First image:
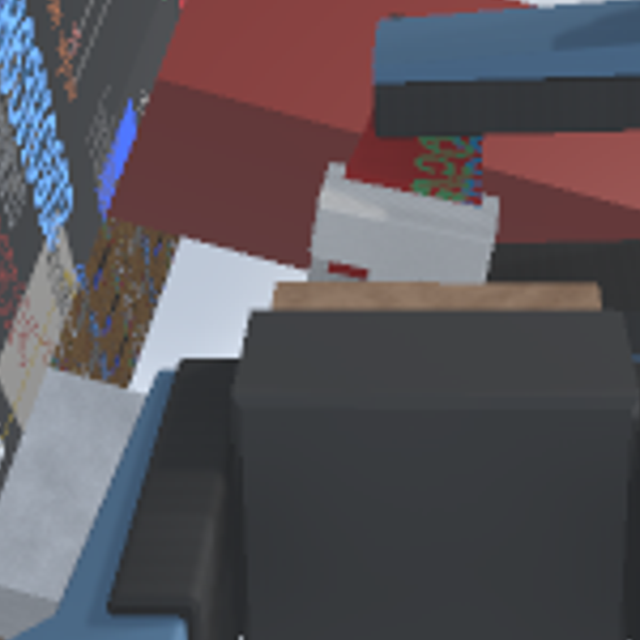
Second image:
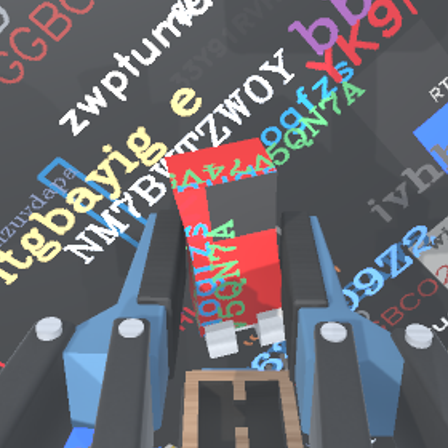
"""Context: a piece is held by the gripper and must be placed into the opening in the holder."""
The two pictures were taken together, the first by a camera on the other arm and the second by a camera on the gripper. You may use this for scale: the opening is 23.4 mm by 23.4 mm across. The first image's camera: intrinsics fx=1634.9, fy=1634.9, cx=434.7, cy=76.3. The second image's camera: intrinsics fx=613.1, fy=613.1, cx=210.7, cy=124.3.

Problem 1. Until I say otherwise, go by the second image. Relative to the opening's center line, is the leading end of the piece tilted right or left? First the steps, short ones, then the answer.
Leading end at (240, 321)
30 mm back along its center line: (228, 231)
If it were straight, that would be at (242, 224)
The difference has a component of 14.0 px left
At about 4.07 px/mm, that's 14.0 / 4.07 = 3.4 mm
Its rear end leans asin(3.4 / 30) = 7° that way, so its leading end points right
=> right

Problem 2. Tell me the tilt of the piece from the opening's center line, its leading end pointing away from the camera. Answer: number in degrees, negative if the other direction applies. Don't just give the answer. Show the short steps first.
If it were straight, the piece would be seen about 50° from end-on
It's seen about 45° from end-on
Its rear end leans 50 - 45 = 5° closer to the camera, so its leading end points farther from the camera
=> 5

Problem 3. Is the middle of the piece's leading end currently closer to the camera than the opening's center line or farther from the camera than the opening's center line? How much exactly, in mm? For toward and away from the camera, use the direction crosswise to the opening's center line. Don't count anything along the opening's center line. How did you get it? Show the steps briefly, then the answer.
The second image: leading end at (240, 321), opening at (240, 413)
The first image: leading end at (390, 295), opening at (435, 421)
Let g be the gap along the axis, d the offset away from the second image's camera, and s the offset to the right in the second image
s ≈ -0.3 mm
In the second image it looks 22.1 mm out along the axis: 0.68 g + 0.73 d = 22.1
In the first image it looks -5.3 mm across the axis (right is positive): -1.0 d + 0.06 s = -5.3
Solving: g = 26.8 mm, d = 5.3 mm
=> farther, 5.3 mm

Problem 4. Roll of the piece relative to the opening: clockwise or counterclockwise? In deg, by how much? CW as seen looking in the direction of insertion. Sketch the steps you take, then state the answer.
Across its leading end, its midline runs from (205, 330) to (276, 312)
Matched to the opening, that would run from (204, 325) to (277, 317)
So it's rolled about 11° counterclockwise
=> counterclockwise, 11°

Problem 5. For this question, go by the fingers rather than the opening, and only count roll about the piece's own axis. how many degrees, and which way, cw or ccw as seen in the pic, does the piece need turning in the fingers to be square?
13° cw

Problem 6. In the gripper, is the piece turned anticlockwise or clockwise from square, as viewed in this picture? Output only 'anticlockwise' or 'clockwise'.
anticlockwise

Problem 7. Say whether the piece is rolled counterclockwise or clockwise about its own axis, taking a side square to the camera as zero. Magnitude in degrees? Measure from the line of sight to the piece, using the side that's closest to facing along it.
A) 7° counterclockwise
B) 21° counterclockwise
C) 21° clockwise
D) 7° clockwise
A

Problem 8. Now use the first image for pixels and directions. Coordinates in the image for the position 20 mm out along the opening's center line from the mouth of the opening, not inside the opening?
(436, 324)

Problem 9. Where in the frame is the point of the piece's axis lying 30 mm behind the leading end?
(419, 165)

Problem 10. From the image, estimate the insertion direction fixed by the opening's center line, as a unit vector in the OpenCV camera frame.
[0.00, 0.35, -0.94]

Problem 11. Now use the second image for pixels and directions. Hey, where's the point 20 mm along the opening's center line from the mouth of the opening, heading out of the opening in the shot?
(241, 356)

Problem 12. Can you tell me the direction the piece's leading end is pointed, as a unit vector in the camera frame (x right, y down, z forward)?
[0.13, 0.88, 0.46]

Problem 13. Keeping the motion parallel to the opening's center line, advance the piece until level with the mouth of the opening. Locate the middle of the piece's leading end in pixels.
(239, 397)

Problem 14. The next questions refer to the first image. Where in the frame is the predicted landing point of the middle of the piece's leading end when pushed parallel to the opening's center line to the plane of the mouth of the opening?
(383, 421)

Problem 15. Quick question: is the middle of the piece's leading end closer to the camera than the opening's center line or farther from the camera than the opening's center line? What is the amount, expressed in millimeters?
farther, 0.2 mm
